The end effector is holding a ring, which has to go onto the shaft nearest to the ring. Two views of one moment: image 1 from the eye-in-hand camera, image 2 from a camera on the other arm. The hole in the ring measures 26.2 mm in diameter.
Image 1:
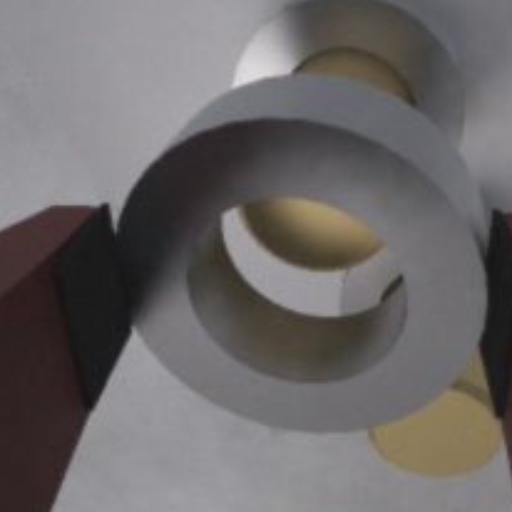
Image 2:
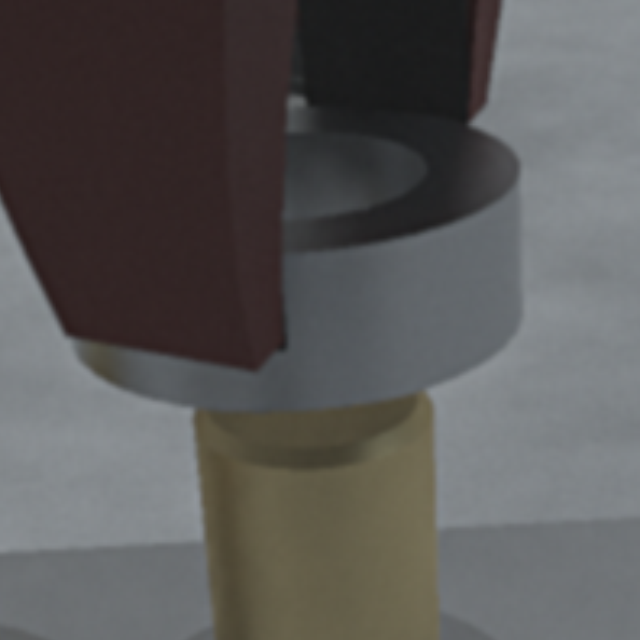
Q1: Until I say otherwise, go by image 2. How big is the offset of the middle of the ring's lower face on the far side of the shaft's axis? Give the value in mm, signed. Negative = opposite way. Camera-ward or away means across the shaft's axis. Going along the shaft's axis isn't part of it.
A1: -1.7
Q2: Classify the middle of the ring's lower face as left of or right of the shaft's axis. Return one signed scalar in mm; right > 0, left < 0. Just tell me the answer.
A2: -0.9
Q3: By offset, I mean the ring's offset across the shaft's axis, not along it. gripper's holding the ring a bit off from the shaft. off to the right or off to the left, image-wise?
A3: to the left
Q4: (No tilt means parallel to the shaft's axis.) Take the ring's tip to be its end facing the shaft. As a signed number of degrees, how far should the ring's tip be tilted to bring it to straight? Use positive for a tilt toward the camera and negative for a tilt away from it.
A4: -2°
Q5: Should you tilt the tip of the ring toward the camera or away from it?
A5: away
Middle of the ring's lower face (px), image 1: (318, 237)
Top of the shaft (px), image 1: (314, 205)
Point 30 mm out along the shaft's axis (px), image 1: (271, 323)
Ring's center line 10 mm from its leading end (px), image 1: (303, 277)
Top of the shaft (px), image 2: (313, 399)
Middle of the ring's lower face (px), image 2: (298, 319)
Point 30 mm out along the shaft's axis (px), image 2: (295, 107)
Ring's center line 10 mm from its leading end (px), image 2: (290, 221)
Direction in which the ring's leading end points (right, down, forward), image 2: [0.03, 0.86, 0.51]
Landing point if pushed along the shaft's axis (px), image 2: (304, 407)
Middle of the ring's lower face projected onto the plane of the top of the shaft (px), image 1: (328, 206)
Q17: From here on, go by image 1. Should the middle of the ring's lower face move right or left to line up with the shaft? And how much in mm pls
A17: Left, 1.9 mm
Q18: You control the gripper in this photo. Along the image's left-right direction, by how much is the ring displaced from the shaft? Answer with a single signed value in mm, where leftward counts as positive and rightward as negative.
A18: -1.9 mm
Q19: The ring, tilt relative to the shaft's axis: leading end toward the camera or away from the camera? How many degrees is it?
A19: Toward, 2°
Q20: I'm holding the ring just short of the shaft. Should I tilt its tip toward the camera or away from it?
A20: Away from the camera.
